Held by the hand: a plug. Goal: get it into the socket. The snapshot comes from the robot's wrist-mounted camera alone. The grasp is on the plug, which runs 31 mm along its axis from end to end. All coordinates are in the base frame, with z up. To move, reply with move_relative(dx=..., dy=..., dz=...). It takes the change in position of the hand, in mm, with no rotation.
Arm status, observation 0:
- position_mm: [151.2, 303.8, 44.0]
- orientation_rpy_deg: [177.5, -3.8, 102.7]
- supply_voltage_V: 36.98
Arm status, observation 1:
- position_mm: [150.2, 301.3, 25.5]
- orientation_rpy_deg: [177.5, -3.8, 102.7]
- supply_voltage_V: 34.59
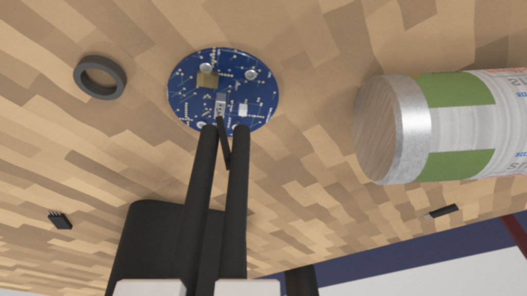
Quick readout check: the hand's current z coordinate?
25.5
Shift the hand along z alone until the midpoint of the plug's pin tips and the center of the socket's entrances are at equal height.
move_relative(dx=0.0, dy=0.0, dz=-2.0)
